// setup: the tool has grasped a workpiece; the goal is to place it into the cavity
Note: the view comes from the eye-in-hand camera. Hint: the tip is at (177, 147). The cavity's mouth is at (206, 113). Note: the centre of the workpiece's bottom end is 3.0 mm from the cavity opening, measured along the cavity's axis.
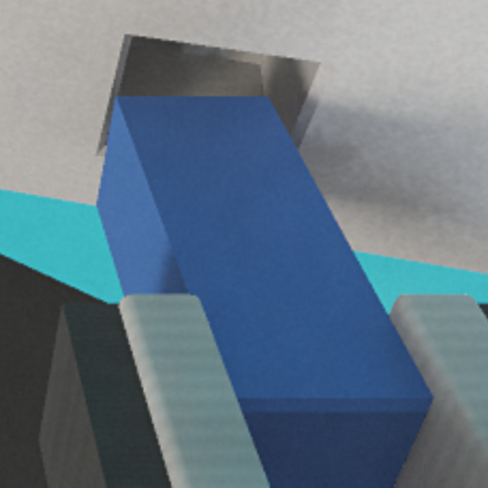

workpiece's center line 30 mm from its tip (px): (275, 385)
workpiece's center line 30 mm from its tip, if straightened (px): (190, 406)
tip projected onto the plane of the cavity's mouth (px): (175, 126)
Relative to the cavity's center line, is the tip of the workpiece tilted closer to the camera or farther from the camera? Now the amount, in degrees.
farther, 6 degrees
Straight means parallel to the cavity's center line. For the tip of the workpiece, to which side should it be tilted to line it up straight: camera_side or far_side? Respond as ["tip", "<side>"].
["tip", "camera_side"]
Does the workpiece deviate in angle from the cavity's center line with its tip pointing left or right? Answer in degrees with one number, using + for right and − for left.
-14
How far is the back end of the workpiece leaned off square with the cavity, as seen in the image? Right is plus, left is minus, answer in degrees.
14°
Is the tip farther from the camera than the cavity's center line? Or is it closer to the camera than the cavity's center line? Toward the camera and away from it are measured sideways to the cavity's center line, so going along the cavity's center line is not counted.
farther
